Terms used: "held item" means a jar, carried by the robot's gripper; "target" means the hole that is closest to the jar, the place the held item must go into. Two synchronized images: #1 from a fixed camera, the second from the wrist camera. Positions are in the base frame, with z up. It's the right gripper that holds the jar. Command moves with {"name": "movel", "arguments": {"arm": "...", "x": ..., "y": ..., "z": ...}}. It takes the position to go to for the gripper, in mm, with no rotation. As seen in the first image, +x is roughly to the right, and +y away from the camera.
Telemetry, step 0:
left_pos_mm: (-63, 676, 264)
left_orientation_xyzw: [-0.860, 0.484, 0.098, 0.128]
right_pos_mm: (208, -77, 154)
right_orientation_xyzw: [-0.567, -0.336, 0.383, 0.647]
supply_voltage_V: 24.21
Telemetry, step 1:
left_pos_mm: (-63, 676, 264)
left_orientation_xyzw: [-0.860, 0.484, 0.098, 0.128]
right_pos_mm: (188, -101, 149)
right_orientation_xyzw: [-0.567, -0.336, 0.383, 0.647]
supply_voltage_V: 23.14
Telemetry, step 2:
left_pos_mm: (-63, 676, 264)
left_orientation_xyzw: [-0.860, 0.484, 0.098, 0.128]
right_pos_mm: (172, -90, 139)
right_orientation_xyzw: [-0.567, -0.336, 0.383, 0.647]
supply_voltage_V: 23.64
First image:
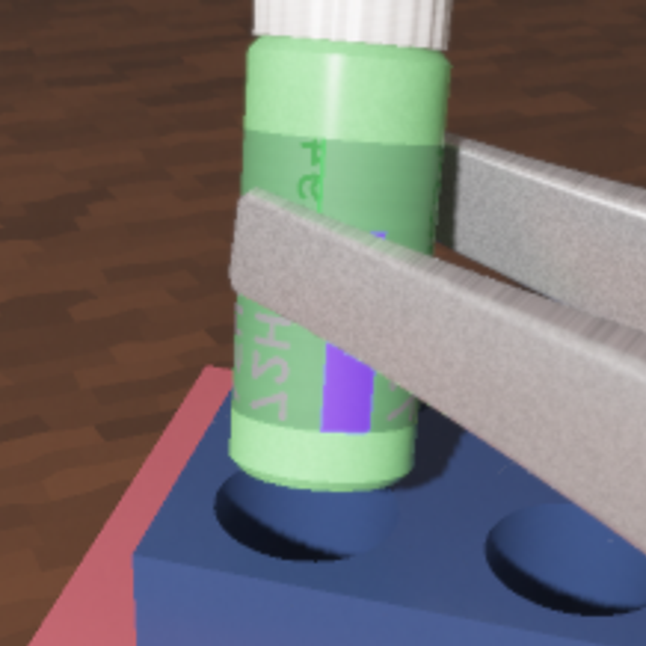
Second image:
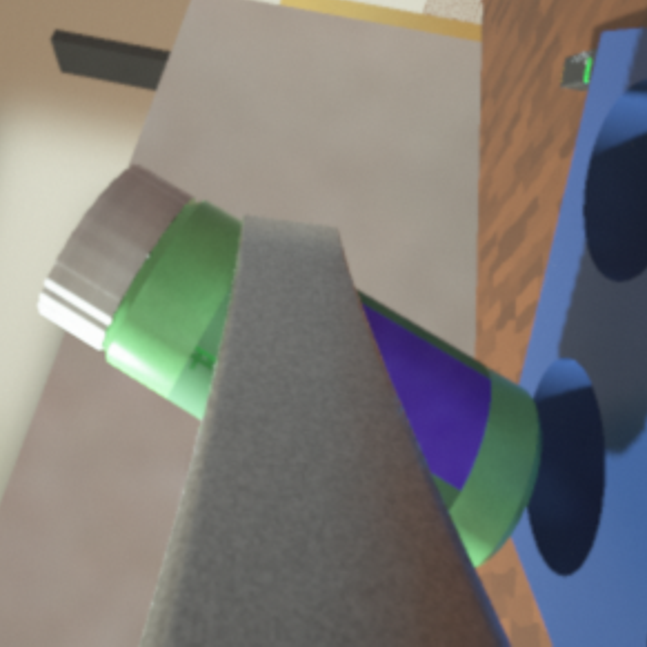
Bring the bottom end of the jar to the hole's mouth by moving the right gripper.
{"name": "movel", "arguments": {"arm": "right", "x": 170, "y": -85, "z": 128}}
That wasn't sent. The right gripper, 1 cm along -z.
{"name": "movel", "arguments": {"arm": "right", "x": 172, "y": -90, "z": 129}}
